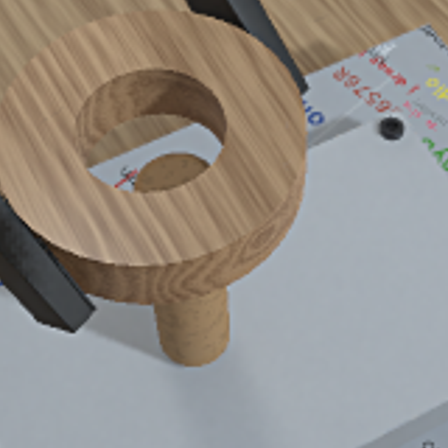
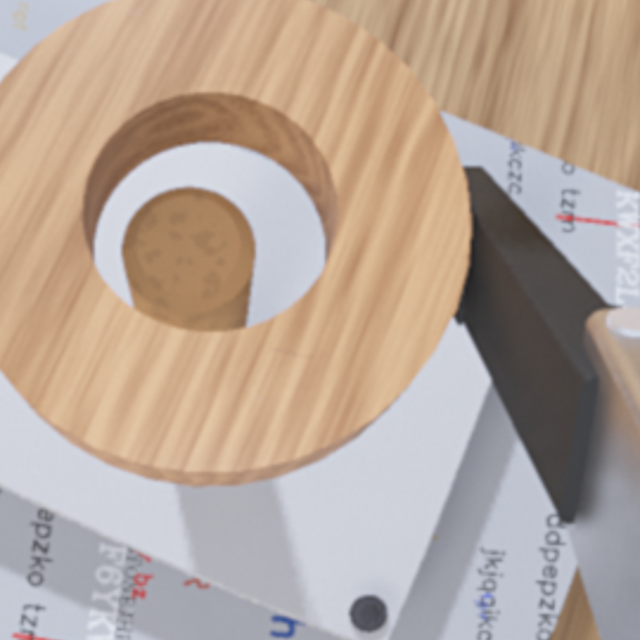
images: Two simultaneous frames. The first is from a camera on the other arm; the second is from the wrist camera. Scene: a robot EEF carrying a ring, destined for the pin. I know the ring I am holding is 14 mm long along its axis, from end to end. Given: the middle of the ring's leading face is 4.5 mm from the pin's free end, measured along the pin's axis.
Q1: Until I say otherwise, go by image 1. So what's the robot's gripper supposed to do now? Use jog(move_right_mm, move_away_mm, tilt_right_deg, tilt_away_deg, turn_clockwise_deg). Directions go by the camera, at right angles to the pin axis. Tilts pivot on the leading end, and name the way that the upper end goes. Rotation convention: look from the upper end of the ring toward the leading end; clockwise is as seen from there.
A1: jog(3.4, 0.2, 0, 0, 0)
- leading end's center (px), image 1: (156, 172)
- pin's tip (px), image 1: (176, 182)
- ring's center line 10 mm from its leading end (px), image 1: (152, 141)
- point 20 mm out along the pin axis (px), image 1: (168, 119)
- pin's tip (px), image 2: (188, 244)
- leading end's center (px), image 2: (209, 249)
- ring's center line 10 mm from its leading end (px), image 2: (210, 220)
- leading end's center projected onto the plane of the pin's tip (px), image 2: (209, 260)
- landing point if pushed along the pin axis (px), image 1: (158, 185)
